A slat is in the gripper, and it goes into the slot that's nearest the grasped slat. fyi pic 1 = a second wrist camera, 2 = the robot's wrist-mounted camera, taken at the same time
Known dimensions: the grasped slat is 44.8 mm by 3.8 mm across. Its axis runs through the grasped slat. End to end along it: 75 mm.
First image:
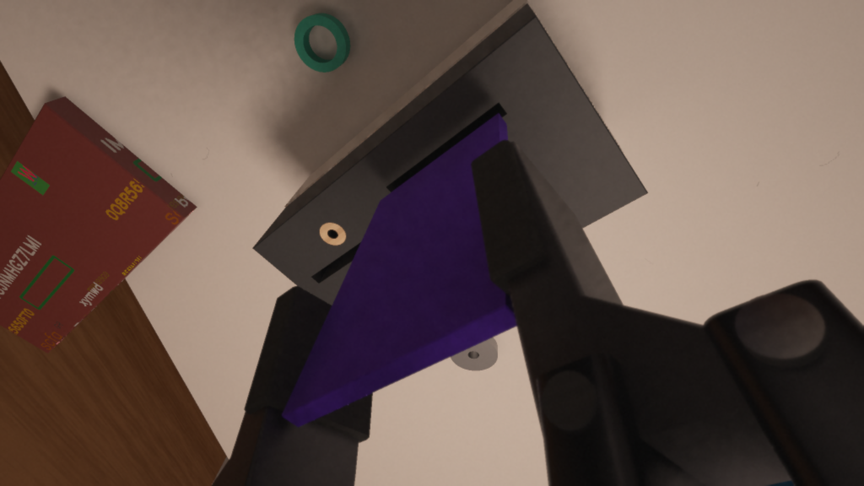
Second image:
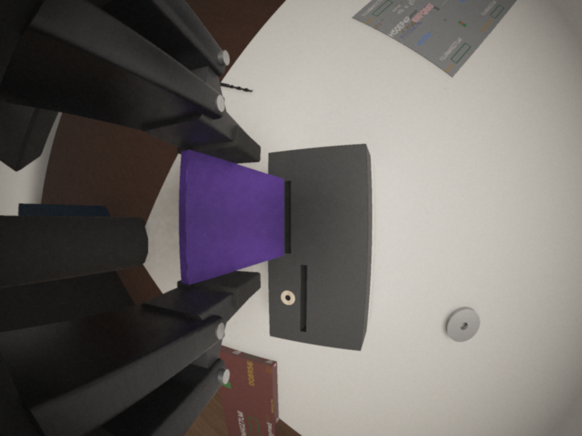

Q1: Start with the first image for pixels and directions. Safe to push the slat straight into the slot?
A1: Yes. It's lined up and straight, so slide it straight in.
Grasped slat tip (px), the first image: (438, 164)
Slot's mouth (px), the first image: (442, 153)
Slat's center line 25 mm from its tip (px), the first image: (427, 207)
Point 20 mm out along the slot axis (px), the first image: (435, 181)
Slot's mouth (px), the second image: (287, 217)
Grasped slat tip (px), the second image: (281, 217)
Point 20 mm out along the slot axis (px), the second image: (272, 217)
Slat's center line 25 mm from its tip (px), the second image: (259, 217)
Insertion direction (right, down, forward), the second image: [0.39, 0.00, 0.92]
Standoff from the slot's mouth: 9 mm
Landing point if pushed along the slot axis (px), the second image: (287, 217)
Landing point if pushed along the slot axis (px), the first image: (441, 152)
